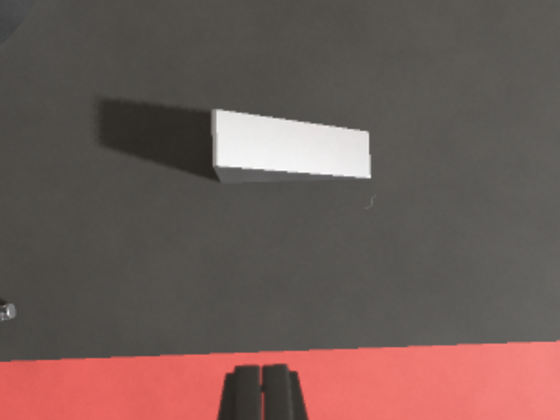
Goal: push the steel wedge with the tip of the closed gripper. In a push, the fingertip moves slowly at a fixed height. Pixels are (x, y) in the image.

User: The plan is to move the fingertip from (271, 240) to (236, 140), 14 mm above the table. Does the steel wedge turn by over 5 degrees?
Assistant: Yes
